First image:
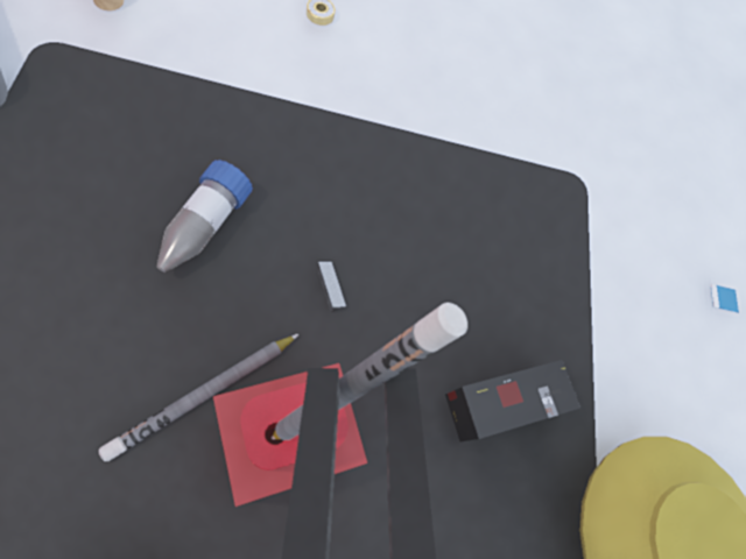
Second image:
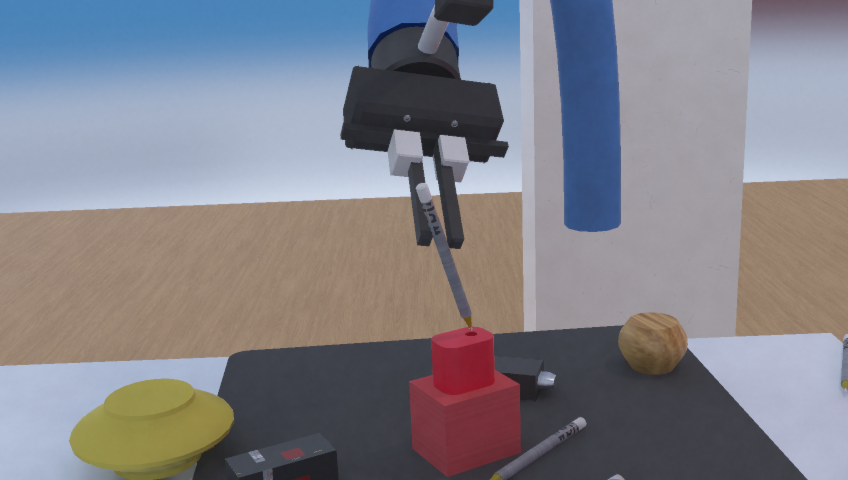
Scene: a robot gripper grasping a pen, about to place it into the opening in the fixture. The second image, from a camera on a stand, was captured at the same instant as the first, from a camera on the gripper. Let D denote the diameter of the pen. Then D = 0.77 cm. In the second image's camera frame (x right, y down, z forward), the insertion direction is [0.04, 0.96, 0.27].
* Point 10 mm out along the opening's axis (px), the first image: (276, 431)
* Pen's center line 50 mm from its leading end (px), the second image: (450, 269)
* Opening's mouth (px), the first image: (275, 433)
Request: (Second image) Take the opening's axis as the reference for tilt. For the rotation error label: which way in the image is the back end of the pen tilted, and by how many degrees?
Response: Left, 15°
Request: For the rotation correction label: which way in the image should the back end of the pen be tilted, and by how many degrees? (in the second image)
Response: Right, 15°
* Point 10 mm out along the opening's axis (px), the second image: (470, 319)
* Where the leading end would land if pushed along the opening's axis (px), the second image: (471, 332)
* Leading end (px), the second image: (471, 330)
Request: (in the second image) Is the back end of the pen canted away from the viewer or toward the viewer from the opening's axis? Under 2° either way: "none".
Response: Toward
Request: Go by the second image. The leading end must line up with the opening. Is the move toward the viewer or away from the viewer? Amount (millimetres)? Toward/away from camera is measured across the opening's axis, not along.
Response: Toward, 2 mm
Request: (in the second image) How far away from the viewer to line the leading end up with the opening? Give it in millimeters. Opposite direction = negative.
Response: -2
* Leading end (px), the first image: (273, 438)
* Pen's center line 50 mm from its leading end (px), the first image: (328, 401)
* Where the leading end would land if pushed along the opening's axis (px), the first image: (273, 438)
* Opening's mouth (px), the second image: (471, 333)
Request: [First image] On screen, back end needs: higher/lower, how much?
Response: Lower, 9°
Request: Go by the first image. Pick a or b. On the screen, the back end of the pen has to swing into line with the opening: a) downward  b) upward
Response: a
